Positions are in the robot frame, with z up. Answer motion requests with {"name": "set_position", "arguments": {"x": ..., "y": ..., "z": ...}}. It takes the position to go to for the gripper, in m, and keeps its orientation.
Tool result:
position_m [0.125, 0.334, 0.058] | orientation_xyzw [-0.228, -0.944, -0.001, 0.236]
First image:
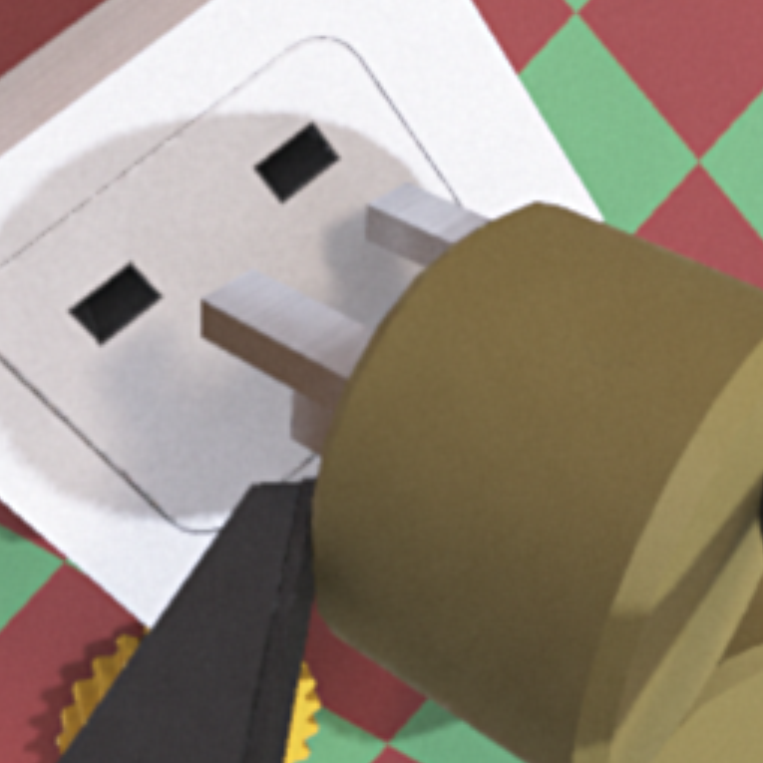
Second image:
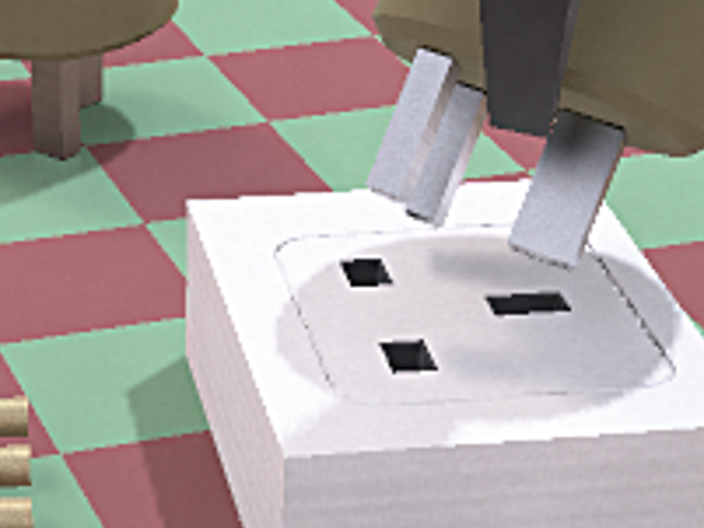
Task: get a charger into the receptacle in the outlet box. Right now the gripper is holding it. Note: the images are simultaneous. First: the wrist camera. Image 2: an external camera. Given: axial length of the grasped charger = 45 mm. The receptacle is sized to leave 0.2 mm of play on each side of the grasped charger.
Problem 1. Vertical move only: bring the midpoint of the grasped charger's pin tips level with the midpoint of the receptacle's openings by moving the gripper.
{"name": "set_position", "arguments": {"x": 0.125, "y": 0.334, "z": 0.050}}
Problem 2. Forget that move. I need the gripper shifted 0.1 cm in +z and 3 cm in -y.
{"name": "set_position", "arguments": {"x": 0.125, "y": 0.304, "z": 0.059}}
